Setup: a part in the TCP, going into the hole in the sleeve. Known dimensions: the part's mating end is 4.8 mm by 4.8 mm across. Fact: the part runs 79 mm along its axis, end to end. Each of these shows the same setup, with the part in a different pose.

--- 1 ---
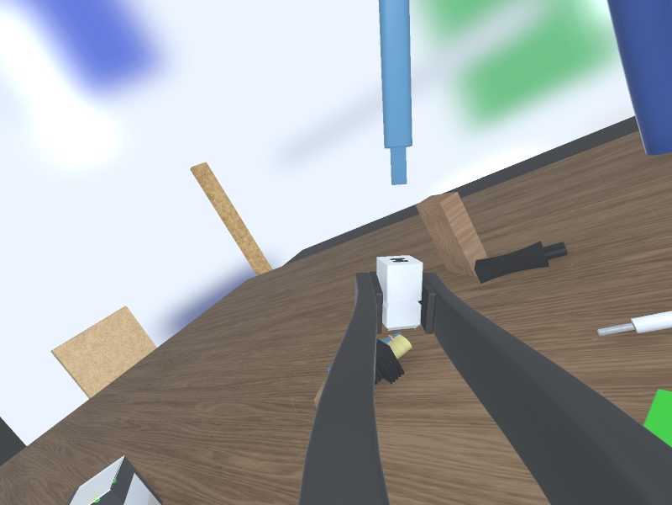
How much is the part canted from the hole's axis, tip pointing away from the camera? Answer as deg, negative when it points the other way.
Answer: 1
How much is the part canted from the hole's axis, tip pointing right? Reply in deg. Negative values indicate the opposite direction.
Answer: 3
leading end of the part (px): x=399, y=184
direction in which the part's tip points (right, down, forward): [0.07, 0.97, 0.22]

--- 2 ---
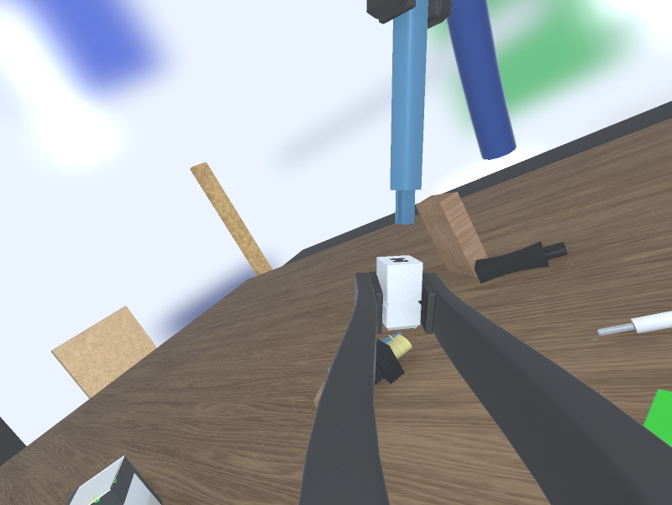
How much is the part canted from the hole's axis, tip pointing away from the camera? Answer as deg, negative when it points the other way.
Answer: 0
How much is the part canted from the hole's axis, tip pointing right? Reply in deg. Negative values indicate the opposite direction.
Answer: 0
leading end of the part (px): x=404, y=223
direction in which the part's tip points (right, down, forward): [0.01, 0.98, 0.21]

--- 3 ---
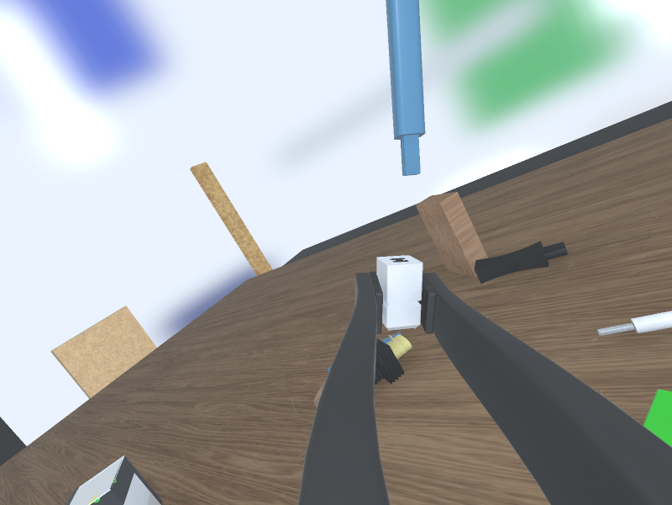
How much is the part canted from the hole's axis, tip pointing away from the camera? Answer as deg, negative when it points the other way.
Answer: -3
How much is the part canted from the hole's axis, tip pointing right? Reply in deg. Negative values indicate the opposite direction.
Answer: 5
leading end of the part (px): x=411, y=174
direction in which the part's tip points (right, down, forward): [0.09, 0.99, 0.14]

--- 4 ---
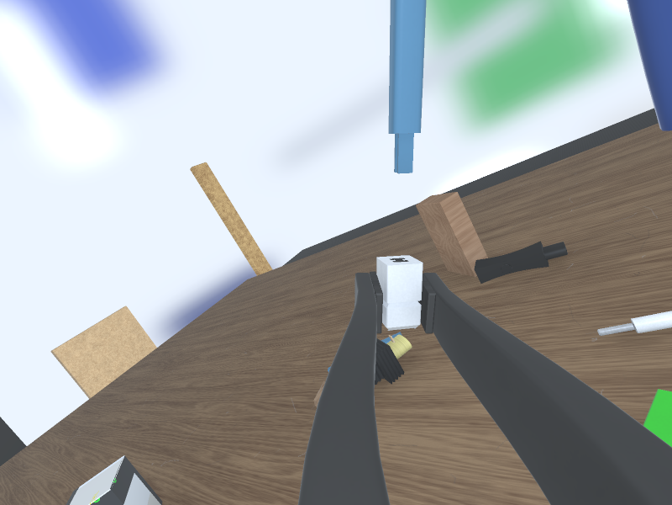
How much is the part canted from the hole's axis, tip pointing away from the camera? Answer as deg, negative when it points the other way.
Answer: 6
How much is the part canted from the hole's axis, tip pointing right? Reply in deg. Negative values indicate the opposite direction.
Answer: 0
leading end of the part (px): x=403, y=172
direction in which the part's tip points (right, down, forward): [0.03, 0.95, 0.31]

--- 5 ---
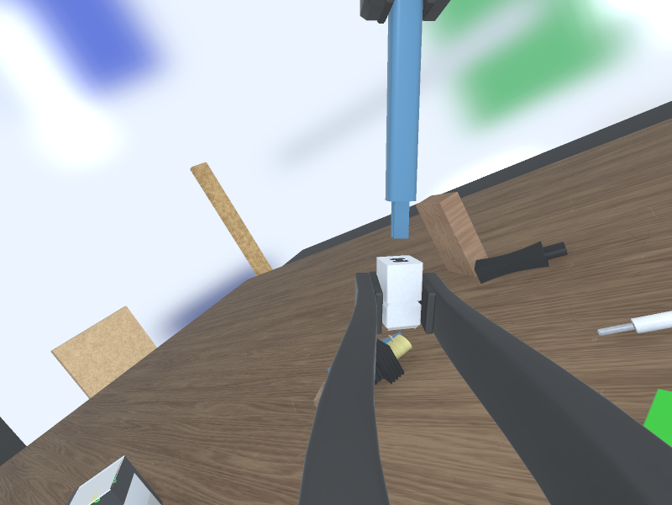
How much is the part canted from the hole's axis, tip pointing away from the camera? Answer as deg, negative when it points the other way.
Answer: 0
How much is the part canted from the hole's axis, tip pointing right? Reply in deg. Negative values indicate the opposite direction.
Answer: 0
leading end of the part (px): x=399, y=237
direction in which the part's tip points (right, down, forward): [0.01, 0.98, 0.21]

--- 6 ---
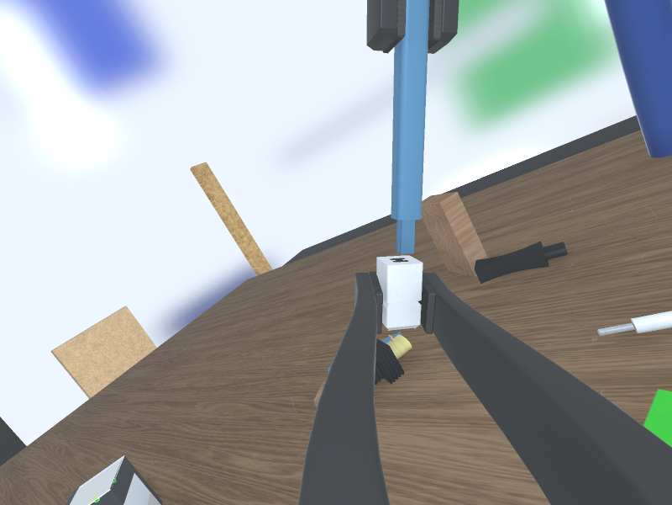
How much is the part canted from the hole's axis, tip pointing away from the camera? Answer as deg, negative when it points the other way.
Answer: 0
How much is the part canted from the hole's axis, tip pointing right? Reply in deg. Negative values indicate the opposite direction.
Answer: 0
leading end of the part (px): x=404, y=252
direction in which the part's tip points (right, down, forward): [0.01, 0.98, 0.21]

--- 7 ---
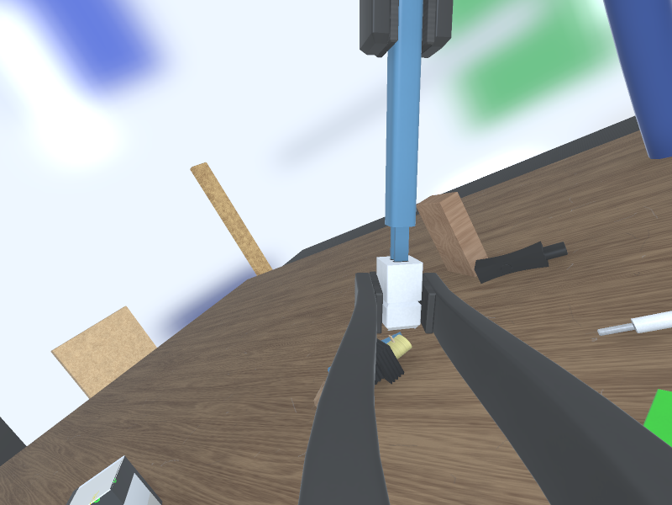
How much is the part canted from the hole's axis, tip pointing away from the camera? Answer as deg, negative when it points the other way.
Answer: 0
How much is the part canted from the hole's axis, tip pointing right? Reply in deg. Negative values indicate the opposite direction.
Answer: 0
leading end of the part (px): x=399, y=259
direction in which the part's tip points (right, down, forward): [0.01, 0.98, 0.21]

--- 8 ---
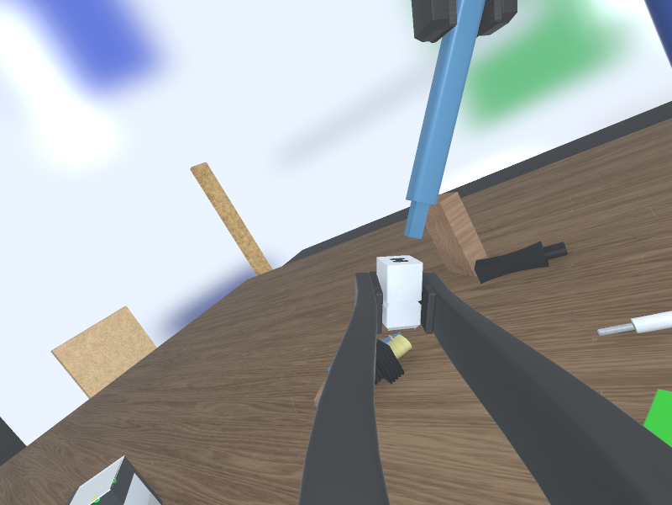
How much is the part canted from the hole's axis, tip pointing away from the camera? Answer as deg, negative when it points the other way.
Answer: -5
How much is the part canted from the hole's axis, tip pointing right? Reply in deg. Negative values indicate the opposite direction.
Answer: -11
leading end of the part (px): x=412, y=237
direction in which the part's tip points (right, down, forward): [-0.19, 0.97, 0.17]
